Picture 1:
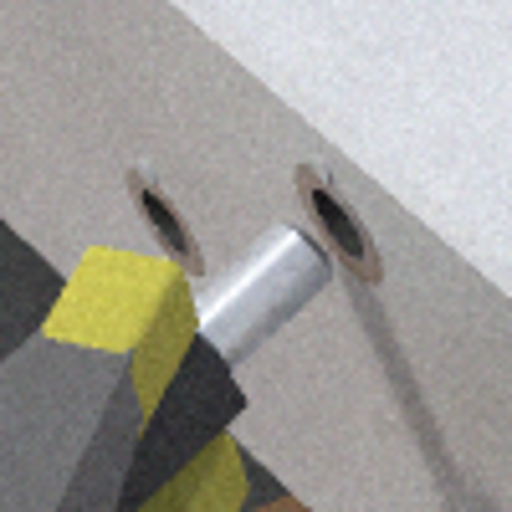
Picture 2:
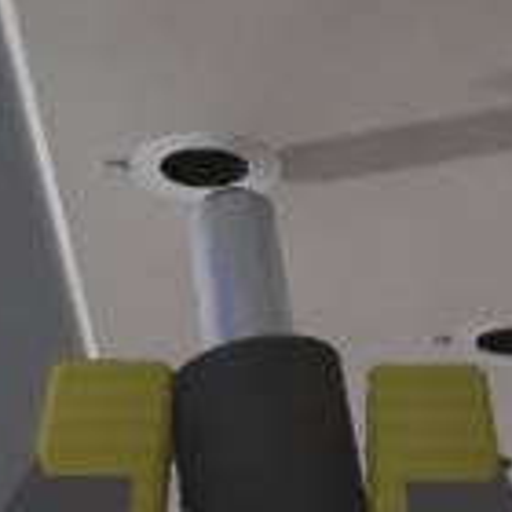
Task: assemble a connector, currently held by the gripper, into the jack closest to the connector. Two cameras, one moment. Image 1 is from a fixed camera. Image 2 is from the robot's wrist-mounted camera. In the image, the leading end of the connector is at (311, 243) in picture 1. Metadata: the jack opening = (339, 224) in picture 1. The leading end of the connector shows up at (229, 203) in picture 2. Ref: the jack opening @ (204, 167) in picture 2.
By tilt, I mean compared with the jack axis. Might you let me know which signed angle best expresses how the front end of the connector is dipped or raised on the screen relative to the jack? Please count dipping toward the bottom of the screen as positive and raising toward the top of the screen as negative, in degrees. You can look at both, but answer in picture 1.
-9°
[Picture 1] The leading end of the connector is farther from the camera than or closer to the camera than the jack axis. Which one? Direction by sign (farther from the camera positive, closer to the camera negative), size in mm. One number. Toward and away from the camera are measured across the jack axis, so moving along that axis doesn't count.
2.1
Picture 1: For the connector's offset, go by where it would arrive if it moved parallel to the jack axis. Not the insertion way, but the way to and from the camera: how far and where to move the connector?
2.1 mm closer to the camera
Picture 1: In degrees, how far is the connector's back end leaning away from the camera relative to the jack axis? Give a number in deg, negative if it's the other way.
5
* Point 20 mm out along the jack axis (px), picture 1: (95, 383)
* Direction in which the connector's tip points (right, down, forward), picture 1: [0.66, -0.68, 0.31]
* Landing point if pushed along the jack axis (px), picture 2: (230, 177)
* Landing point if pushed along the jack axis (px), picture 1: (332, 230)
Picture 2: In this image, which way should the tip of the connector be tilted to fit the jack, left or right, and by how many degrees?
Right, 10 degrees
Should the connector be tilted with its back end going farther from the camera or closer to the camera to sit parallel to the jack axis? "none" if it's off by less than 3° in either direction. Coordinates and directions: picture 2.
Farther
